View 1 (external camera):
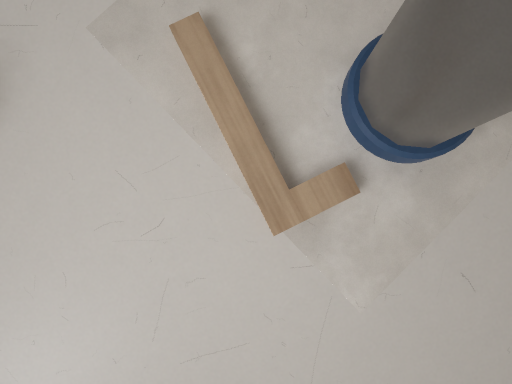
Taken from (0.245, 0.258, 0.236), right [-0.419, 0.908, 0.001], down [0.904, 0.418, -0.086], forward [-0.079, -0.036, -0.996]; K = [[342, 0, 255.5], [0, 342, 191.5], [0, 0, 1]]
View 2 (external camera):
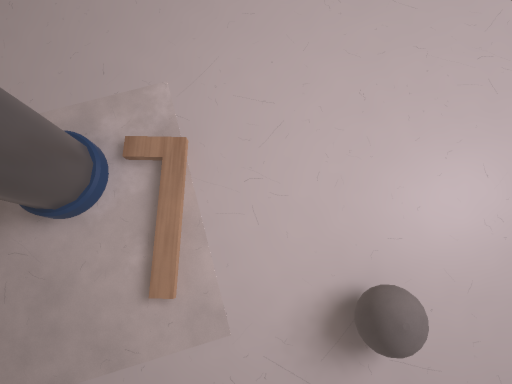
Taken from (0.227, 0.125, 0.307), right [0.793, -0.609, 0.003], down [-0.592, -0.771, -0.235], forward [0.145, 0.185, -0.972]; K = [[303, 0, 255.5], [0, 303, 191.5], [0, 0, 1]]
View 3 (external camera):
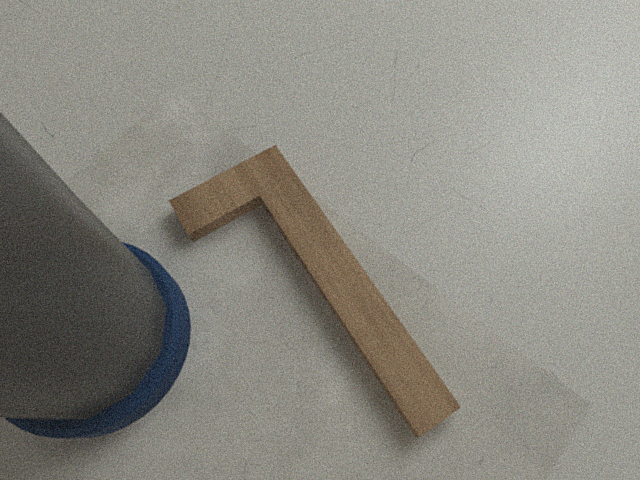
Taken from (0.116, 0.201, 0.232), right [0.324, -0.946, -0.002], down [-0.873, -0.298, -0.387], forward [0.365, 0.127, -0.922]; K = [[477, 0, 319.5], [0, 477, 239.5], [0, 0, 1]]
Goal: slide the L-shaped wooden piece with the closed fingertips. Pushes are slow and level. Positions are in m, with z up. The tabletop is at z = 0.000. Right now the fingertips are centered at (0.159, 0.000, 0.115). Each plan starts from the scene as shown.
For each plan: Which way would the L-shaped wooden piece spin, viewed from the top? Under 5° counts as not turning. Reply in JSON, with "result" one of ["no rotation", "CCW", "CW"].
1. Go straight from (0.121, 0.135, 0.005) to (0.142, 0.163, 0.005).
{"result": "no rotation"}
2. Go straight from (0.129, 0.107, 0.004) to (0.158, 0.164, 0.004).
{"result": "no rotation"}
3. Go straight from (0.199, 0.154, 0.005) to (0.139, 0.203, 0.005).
{"result": "CW"}
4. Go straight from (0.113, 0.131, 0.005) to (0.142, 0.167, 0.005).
{"result": "no rotation"}
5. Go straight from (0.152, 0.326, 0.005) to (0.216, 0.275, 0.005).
{"result": "CW"}
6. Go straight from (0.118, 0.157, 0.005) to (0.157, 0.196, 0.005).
{"result": "no rotation"}
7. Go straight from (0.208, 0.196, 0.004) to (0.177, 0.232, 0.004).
{"result": "CW"}
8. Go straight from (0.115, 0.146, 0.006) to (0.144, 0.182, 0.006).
{"result": "no rotation"}
